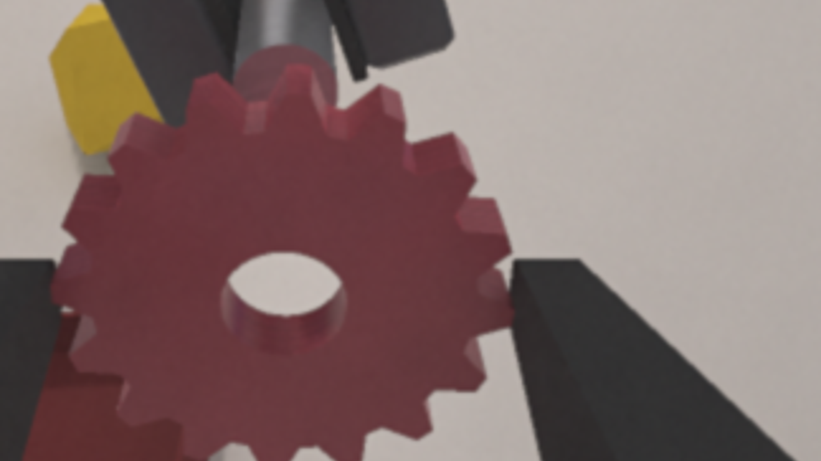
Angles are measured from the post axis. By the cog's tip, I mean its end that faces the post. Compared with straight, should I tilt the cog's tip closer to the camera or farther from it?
Closer to the camera.

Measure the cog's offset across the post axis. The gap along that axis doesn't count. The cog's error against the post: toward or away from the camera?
Away

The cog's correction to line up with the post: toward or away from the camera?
Toward
